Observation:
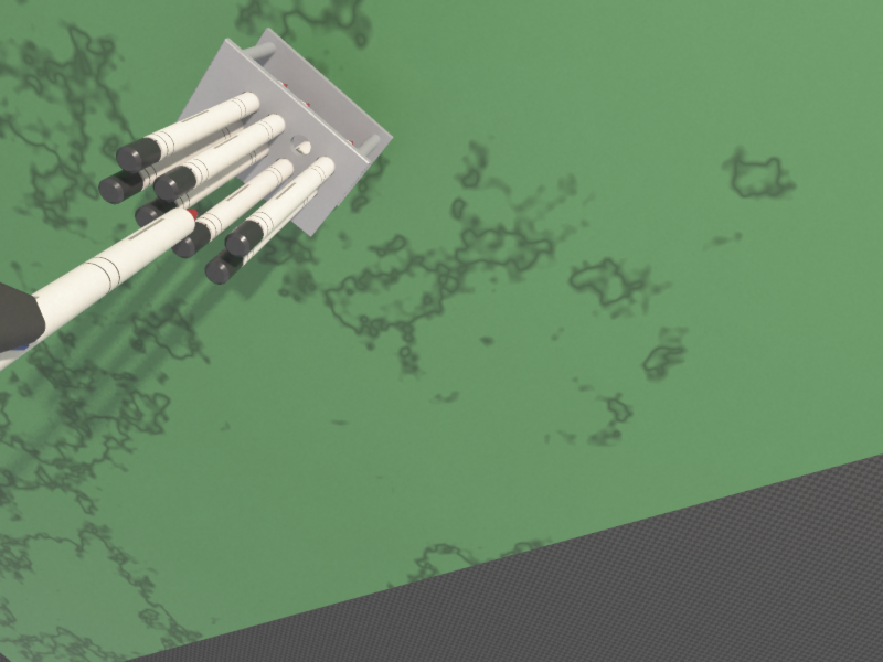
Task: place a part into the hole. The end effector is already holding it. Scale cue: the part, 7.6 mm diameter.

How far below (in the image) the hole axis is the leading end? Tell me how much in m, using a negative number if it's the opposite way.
-0.001
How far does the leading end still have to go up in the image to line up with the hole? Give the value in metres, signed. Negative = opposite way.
-0.001
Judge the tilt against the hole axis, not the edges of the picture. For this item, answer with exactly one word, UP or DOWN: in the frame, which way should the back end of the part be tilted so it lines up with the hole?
DOWN
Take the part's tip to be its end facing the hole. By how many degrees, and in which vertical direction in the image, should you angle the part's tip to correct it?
4° up
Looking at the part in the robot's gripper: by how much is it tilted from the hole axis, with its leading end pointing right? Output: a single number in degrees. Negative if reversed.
-5
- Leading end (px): (197, 210)
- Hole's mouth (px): (300, 145)
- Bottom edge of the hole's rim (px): (301, 156)
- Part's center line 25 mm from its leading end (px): (159, 236)
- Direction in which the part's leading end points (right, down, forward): [0.06, -0.42, 0.90]
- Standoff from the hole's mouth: 0.081 m
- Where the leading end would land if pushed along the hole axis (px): (295, 141)
